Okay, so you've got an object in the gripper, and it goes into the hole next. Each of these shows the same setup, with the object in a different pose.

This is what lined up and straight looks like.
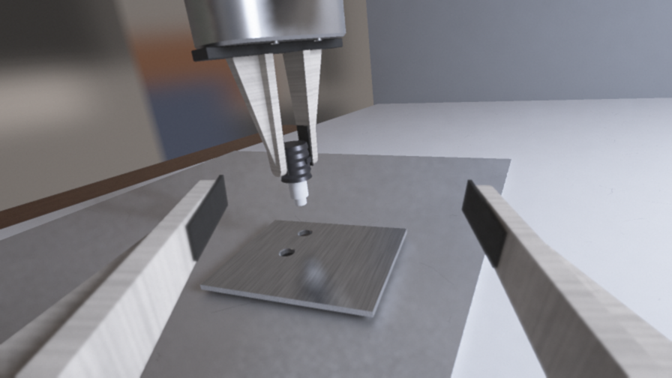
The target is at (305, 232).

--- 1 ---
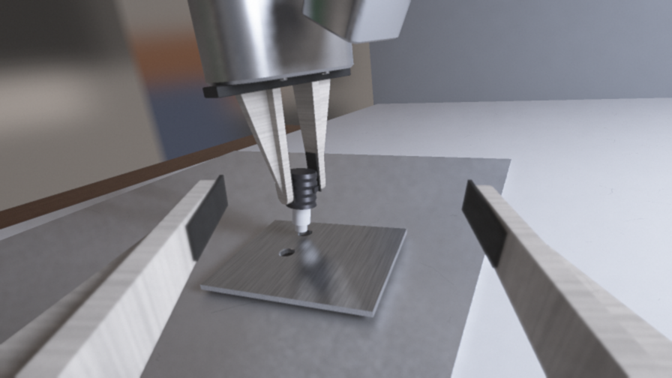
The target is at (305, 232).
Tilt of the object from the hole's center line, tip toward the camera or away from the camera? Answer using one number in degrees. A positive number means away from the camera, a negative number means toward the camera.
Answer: -2.6
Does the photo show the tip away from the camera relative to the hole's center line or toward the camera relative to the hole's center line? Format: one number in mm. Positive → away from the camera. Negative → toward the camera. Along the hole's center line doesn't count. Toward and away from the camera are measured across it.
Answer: -3
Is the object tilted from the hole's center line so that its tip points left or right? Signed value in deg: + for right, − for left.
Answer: -8.8
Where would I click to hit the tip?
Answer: (301, 230)

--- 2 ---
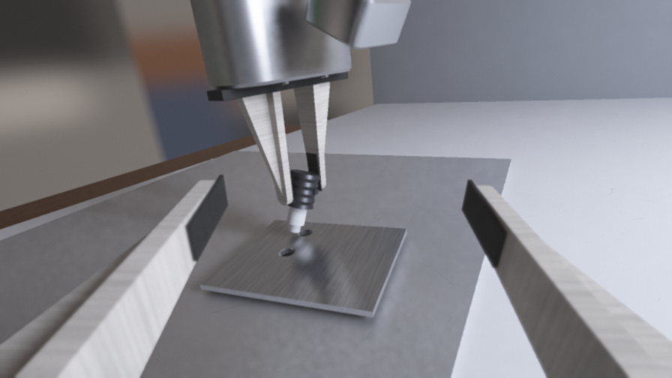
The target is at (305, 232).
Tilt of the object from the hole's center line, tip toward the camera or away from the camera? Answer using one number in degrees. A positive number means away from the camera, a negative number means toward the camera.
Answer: -8.2
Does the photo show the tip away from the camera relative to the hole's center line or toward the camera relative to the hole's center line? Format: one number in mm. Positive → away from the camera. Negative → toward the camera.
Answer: -1
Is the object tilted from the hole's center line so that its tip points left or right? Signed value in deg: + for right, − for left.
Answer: -19.5
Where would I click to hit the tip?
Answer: (293, 231)

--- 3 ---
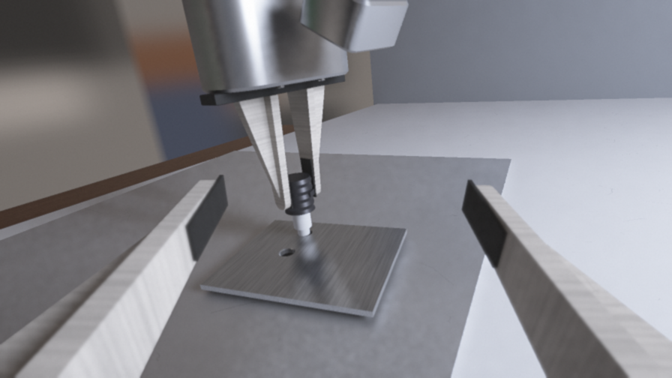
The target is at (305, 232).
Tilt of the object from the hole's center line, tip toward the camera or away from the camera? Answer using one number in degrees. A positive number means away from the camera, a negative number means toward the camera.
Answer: 0.0
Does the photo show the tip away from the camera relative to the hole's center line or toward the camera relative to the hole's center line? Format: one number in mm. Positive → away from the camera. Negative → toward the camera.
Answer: -1
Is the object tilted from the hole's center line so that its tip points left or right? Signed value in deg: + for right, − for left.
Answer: 0.0
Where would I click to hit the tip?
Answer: (304, 233)

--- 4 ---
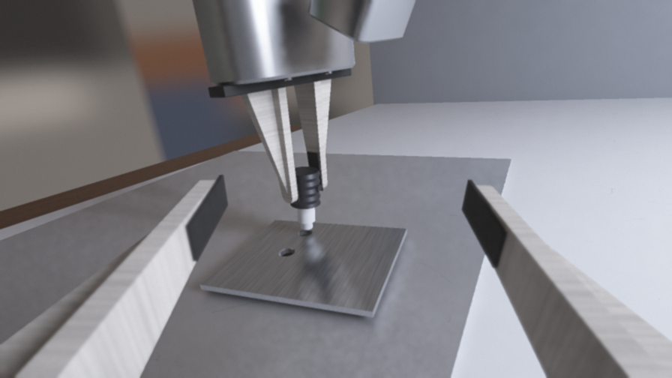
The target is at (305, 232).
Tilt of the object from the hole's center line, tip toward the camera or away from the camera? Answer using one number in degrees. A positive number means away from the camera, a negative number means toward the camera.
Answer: 1.9
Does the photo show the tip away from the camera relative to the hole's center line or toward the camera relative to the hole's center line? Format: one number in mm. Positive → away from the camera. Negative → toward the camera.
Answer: 1
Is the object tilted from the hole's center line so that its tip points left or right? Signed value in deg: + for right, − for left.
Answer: -5.3
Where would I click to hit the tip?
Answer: (306, 227)

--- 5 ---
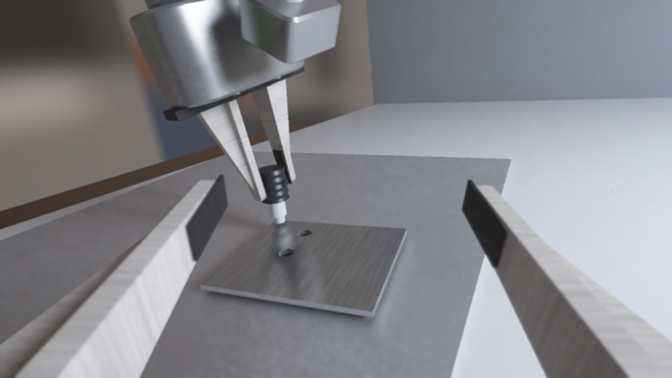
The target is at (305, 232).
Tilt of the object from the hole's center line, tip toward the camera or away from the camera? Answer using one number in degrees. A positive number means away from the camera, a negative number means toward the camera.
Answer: 0.0
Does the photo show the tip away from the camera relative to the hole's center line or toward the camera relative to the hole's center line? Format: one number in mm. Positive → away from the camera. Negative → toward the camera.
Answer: 24
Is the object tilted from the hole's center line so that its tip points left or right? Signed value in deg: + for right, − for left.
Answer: 0.0
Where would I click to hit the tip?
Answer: (279, 221)

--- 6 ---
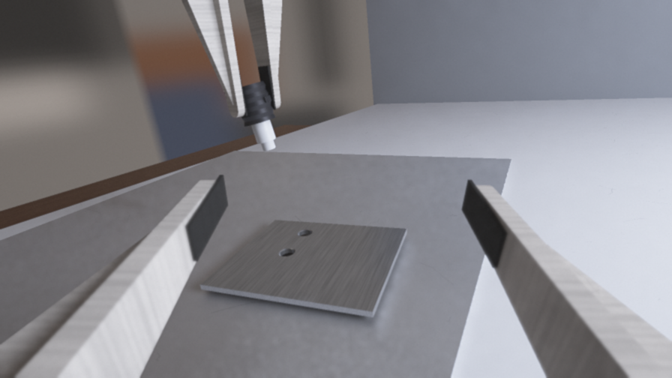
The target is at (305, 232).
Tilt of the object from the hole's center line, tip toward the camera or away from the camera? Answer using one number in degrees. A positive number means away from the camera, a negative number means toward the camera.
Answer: -3.7
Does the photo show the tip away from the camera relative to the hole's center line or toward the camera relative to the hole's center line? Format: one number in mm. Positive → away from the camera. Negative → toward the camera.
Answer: 7
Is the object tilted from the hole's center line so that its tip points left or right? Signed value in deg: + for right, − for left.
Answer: 8.6
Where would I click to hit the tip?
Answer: (269, 149)

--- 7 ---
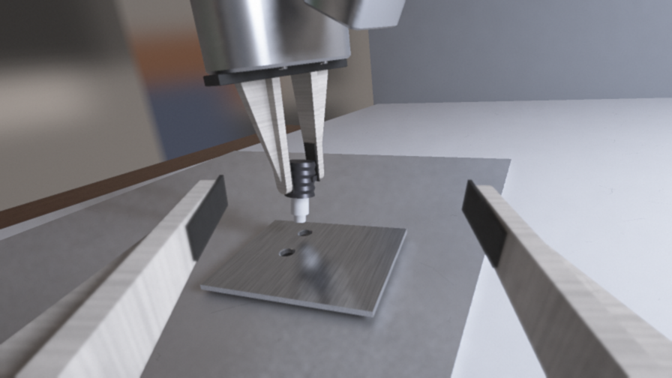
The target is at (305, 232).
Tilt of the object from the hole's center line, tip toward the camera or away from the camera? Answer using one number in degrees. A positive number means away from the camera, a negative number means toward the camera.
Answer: -6.8
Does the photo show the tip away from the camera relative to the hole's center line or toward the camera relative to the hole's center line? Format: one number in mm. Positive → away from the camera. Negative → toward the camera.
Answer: -1
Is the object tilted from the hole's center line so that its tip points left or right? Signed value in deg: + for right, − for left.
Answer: -9.0
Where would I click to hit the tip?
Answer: (299, 221)
